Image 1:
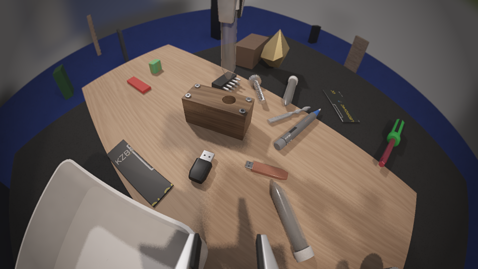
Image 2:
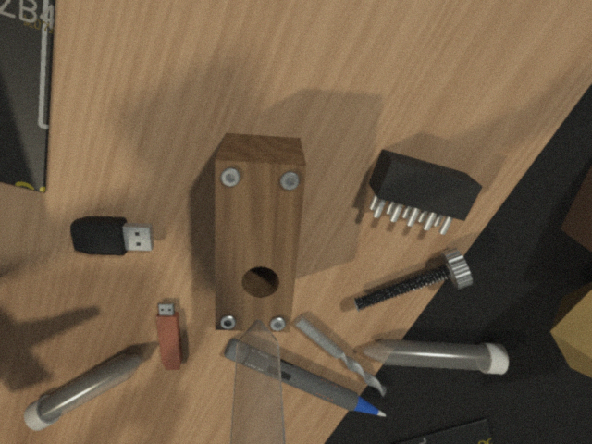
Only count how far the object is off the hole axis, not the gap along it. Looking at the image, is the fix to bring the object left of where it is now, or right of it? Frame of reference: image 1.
The fix is to bring it right.

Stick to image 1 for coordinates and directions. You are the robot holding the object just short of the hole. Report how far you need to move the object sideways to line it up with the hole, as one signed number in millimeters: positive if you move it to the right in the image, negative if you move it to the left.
+1.6 mm

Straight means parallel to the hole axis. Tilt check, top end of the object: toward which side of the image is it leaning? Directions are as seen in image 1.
Left

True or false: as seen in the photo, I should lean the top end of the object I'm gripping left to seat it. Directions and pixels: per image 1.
False

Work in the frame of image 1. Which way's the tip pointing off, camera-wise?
Toward the camera.
